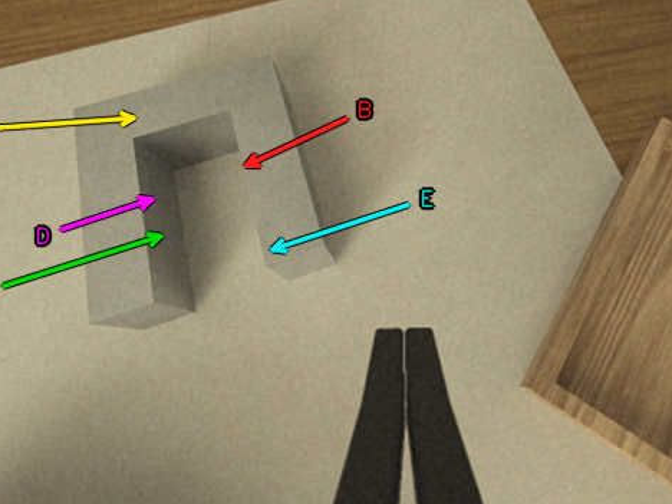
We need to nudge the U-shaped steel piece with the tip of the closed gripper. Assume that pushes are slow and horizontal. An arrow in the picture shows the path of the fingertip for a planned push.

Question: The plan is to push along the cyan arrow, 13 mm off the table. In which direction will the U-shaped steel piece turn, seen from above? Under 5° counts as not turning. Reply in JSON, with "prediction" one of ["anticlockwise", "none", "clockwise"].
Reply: {"prediction": "clockwise"}
